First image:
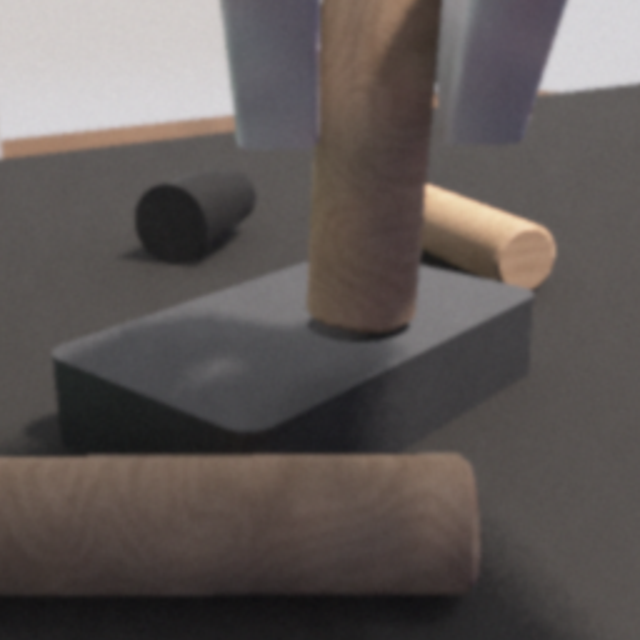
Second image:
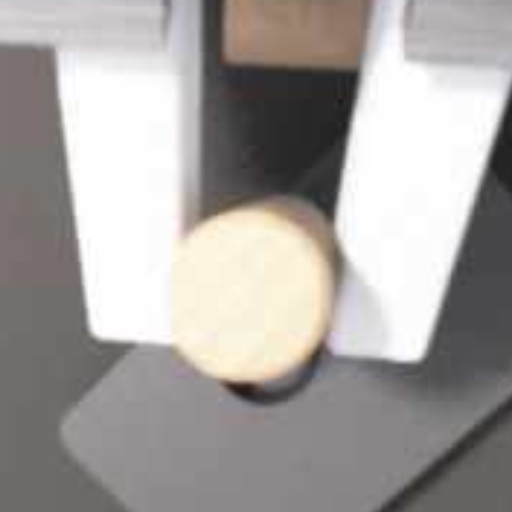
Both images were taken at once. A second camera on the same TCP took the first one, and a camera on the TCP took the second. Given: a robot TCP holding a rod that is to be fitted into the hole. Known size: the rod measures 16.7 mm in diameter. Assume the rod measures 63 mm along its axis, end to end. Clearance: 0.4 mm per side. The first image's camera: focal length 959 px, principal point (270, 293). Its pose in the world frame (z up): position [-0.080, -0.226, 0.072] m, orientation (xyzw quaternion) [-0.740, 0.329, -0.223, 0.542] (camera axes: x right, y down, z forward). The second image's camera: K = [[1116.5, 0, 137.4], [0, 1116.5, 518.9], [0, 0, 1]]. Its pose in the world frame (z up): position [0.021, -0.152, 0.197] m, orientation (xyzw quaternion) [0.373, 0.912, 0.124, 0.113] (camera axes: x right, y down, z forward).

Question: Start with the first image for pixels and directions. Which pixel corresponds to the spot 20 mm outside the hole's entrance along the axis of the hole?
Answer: (358, 210)
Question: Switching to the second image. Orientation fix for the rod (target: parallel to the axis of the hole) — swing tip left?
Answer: yes
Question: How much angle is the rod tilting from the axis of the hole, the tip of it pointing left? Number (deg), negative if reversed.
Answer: -3
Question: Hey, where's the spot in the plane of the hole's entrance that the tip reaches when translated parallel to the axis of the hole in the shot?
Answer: (280, 248)
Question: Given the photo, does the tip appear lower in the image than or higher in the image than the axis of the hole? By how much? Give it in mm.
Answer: 17 mm higher
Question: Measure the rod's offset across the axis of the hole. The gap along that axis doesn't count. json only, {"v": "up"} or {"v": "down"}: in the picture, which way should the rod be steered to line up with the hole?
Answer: {"v": "down"}
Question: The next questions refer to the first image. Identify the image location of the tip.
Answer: (360, 315)
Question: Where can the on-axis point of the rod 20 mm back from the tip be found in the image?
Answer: (368, 187)
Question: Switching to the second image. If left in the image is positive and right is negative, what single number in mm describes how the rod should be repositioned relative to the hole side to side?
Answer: +2 mm
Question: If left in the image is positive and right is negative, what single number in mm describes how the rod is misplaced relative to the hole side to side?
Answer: -2 mm
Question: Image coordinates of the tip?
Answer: (280, 252)
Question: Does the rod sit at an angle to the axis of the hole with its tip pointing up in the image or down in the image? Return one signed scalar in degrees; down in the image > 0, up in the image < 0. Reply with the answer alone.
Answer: 1
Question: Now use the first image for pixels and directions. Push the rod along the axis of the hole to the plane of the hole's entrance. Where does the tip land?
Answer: (360, 360)
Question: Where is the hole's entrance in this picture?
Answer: (358, 323)
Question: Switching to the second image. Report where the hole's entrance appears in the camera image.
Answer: (266, 352)
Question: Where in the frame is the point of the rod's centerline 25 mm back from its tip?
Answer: (269, 266)
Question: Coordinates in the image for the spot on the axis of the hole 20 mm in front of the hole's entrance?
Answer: (265, 376)
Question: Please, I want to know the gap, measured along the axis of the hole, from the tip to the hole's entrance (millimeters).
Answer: 8
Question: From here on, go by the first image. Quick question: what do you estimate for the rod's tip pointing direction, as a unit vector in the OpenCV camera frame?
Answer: [-0.03, 0.95, 0.32]
